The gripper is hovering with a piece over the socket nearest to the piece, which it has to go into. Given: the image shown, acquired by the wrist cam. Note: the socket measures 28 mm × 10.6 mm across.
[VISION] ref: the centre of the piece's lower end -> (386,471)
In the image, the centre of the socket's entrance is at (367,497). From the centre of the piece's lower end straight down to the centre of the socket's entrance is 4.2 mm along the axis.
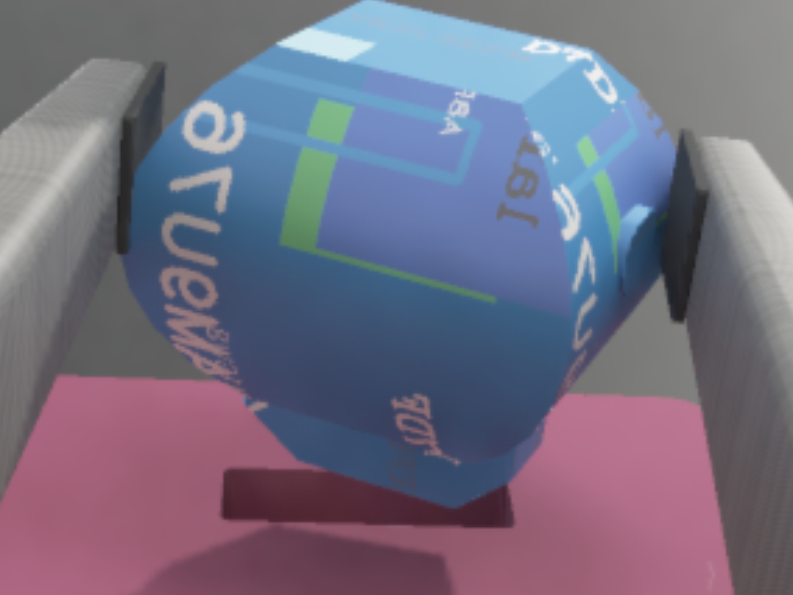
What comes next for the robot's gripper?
Swing the piece's back end 3 deg to the left, pivoting on its bottom. Twist it 25 deg anticlockwise, as seen from its back end. Shift the piece 2 mm to the left and 2 mm further from the camera. Then guide it straight in.
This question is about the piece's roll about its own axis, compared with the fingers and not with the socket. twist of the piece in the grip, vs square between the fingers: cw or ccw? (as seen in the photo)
cw
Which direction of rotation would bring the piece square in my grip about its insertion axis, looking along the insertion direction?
Counterclockwise
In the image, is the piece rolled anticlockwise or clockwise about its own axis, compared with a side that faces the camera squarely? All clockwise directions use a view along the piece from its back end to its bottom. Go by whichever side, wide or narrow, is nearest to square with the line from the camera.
clockwise
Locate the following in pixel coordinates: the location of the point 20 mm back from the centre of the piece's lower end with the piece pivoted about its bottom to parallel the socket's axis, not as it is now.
(398,275)
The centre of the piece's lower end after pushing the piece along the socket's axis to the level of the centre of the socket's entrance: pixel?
(384,509)
